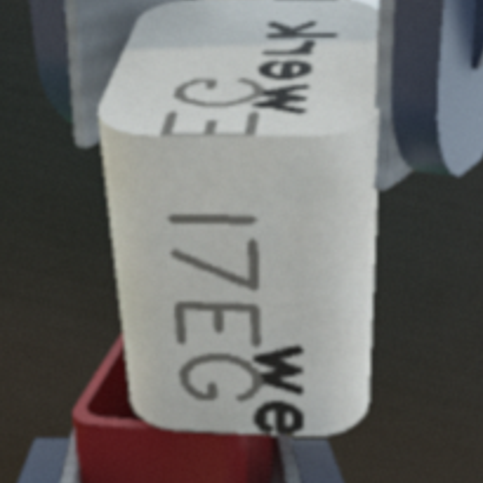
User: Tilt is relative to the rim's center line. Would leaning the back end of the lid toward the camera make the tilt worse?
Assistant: Yes
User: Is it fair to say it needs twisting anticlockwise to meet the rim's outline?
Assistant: No
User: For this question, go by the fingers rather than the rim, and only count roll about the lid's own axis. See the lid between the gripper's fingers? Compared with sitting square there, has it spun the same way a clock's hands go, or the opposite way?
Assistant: It has spun the opposite way to a clock's hands, by 23°.
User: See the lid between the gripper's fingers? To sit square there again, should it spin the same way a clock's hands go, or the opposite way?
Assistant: It should spin the same way as a clock's hands, by 23°.
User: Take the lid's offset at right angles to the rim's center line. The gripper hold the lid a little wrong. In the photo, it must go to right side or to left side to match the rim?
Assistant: Left side
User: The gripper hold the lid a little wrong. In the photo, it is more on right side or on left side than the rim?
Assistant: Right side
